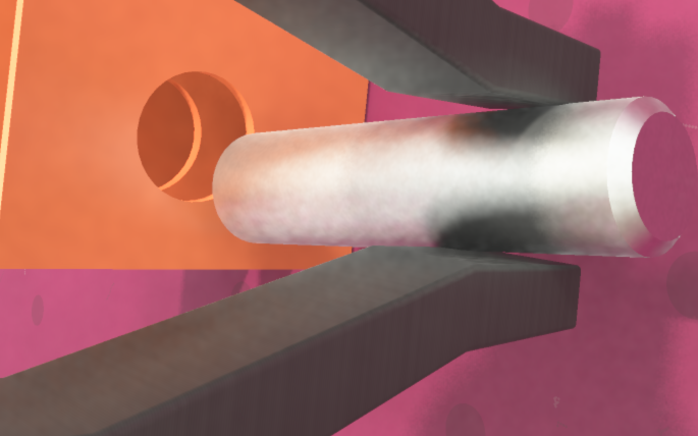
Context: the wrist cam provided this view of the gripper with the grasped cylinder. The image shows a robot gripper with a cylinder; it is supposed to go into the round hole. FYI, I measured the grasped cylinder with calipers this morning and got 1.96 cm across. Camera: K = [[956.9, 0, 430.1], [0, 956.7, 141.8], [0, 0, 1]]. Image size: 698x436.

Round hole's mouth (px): (198, 136)
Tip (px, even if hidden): (252, 188)
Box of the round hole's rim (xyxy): [136, 71, 254, 201]
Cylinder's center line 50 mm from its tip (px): (460, 182)
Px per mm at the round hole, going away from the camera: 5.0
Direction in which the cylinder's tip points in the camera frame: [-0.73, 0.05, 0.69]
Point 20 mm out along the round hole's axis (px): (260, 141)
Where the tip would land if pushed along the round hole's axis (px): (236, 185)
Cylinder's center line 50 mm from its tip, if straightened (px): (445, 215)

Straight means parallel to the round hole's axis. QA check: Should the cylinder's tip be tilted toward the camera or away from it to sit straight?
The tip should be tilted 2.9° away from the camera.

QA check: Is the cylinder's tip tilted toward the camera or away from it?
The tip is tilted 2.9° toward the camera.

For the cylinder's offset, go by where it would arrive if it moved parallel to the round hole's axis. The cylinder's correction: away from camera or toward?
Toward the camera.

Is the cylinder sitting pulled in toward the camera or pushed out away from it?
Pushed out away from the camera, 9.0 mm.

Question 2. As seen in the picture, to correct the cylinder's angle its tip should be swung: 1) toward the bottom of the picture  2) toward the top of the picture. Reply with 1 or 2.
2
